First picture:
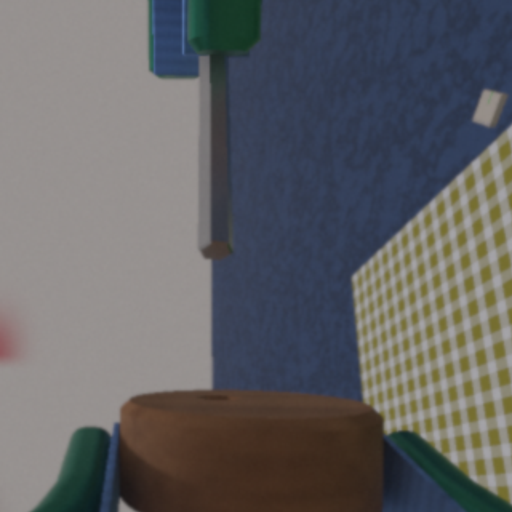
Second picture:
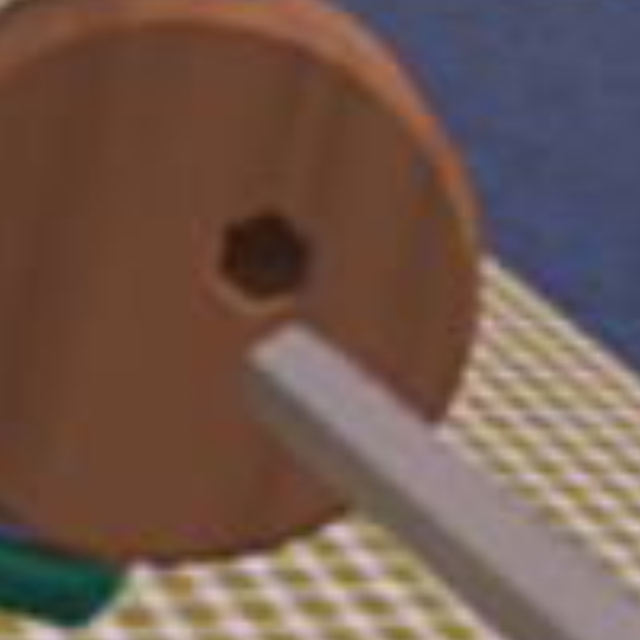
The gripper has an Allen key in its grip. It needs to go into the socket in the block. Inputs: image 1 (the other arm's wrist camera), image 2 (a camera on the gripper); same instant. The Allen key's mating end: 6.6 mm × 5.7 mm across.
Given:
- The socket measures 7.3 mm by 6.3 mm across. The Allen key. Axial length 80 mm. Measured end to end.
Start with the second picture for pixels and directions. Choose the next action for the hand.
Tilt the Allen key's rear end 21 degrees left and 15 degrees towards the camera, pivoting on its tip. Roll it 7 degrees clockwise, as seen from its rear end. Shift the Allen key 0.8 mm right and 1.8 mm away from the camera. Then guide it straight in.
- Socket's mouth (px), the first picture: [219, 397]
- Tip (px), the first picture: [215, 252]
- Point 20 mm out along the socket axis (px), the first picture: [220, 288]
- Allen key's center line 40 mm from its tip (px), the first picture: [214, 94]
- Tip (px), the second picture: [282, 370]
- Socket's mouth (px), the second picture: [264, 261]
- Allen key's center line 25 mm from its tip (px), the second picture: [516, 573]
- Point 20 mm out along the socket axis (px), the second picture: [292, 356]
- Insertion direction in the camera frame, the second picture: [-0.27, -0.33, 0.91]
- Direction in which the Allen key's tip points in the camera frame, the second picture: [-0.62, -0.41, 0.67]
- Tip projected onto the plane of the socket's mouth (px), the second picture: [246, 242]
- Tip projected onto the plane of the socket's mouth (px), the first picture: [213, 398]
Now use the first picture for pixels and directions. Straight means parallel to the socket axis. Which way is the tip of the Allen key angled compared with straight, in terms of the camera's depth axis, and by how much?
Toward the camera, 25°
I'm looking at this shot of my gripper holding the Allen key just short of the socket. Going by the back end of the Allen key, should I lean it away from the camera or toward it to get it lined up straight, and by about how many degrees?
Toward the camera, 25°
